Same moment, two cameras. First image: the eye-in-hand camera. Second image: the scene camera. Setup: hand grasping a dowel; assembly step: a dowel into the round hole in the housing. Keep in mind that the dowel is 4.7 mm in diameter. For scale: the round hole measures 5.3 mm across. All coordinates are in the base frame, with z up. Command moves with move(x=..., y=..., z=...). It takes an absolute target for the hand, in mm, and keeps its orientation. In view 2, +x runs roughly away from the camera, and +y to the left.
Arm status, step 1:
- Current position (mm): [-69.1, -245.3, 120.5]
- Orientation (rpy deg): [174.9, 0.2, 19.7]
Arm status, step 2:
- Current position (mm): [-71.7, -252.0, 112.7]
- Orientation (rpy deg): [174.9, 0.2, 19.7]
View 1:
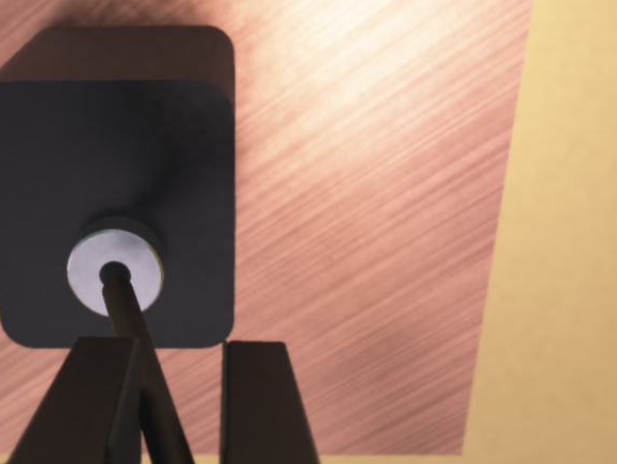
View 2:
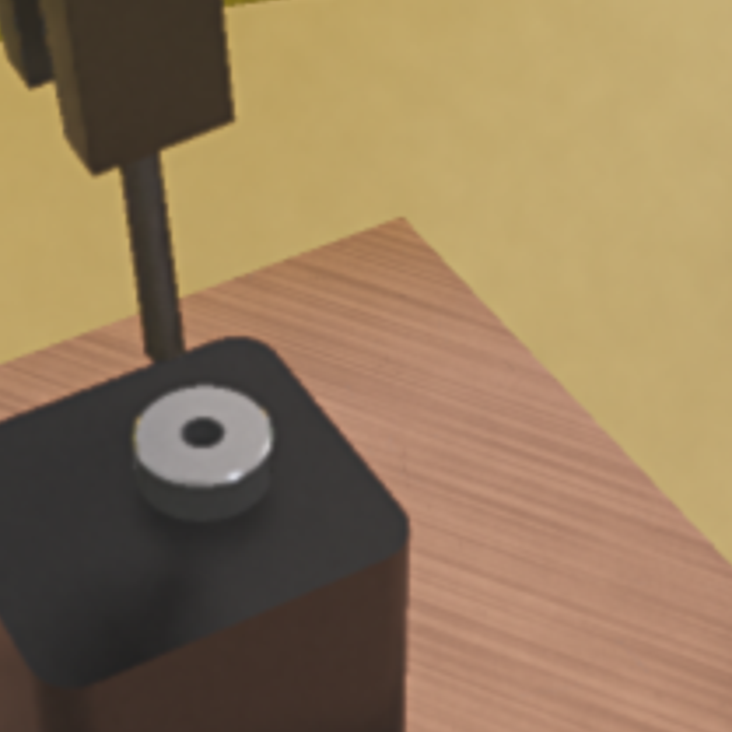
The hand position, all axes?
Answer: [-71.7, -252.0, 112.7]
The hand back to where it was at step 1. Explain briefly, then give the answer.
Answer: Now at [-71.7, -252.0, 112.7]
Move by [2.6, 6.7, 7.8]
x: -71.7 + 2.6 = -69.1
y: -252.0 + 6.7 = -245.3
z: 112.7 + 7.8 = 120.5
Final answer: move(x=-69.1, y=-245.3, z=120.5)
